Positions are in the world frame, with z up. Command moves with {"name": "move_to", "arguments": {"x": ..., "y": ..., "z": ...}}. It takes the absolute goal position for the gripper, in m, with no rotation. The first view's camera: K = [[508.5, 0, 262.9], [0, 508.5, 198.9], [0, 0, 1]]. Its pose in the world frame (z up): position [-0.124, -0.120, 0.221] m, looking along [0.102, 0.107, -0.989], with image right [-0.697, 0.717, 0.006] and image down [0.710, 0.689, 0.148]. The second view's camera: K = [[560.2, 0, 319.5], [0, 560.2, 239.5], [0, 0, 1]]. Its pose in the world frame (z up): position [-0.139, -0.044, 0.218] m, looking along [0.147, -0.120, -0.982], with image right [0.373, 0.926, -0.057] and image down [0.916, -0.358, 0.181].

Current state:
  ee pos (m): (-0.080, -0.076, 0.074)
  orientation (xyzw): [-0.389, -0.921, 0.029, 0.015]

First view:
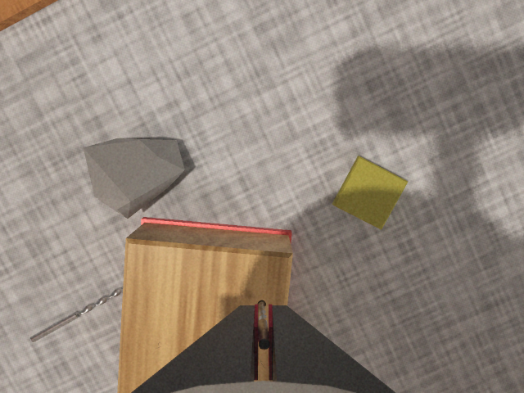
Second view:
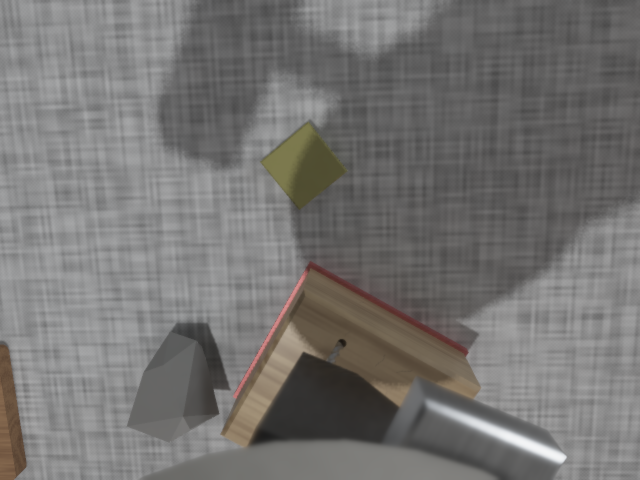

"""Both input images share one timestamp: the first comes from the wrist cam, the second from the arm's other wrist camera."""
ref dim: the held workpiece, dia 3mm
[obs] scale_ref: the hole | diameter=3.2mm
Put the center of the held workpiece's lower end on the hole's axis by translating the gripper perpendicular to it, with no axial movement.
{"name": "move_to", "arguments": {"x": -0.080, "y": -0.076, "z": 0.074}}
